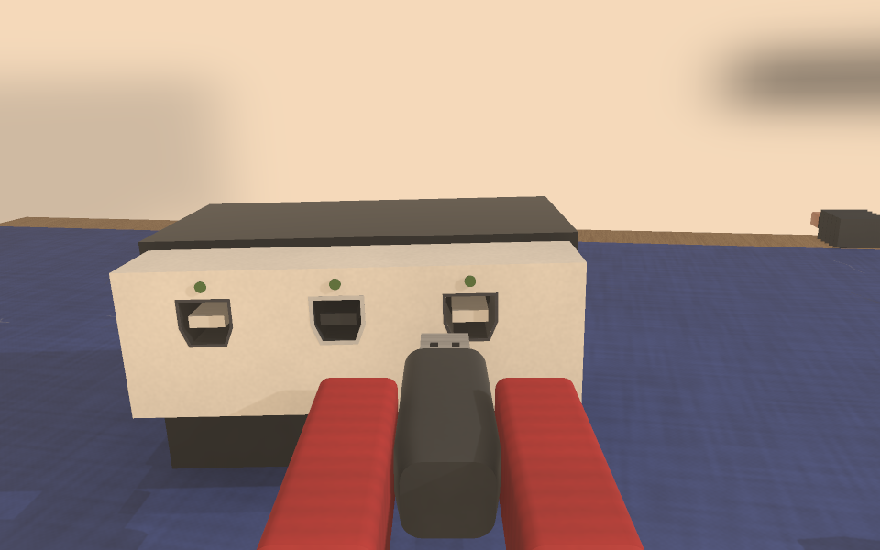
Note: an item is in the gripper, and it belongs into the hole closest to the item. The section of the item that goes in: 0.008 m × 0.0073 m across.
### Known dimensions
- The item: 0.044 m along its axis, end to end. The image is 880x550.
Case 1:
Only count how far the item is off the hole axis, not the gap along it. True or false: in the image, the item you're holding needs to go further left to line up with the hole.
False

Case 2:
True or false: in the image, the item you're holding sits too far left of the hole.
True

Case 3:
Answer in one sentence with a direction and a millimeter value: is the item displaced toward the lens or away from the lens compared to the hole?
It is displaced 4 mm away from the lens.
